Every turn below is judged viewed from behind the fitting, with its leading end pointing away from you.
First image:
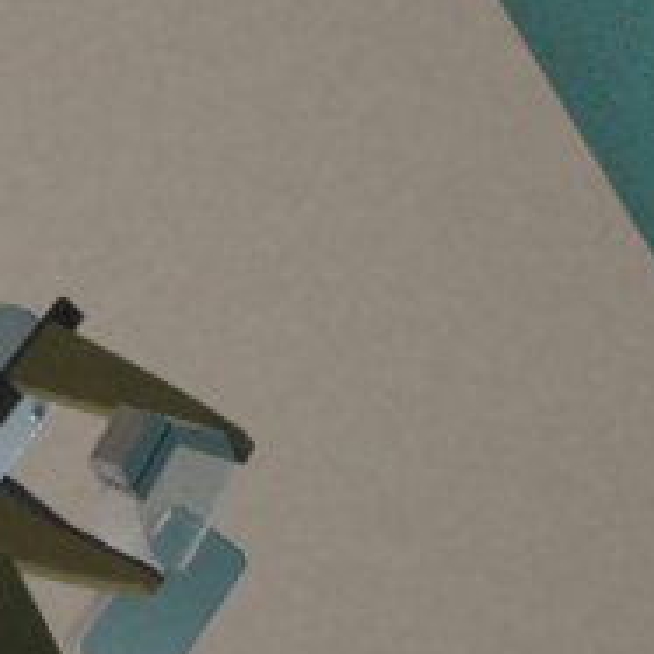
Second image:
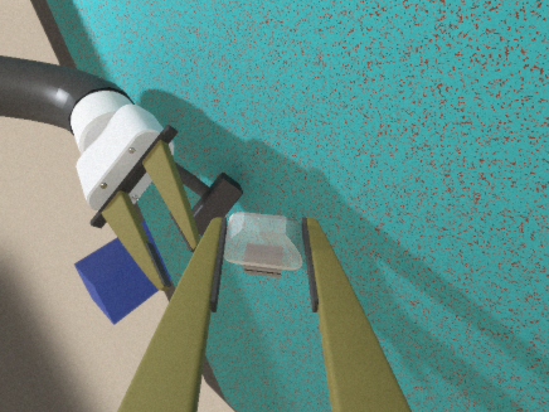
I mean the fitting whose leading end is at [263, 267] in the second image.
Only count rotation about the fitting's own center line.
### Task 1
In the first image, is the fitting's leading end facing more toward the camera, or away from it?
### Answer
Toward
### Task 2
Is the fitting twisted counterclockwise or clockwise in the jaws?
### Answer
Clockwise
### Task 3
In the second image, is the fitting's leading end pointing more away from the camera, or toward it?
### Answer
Away
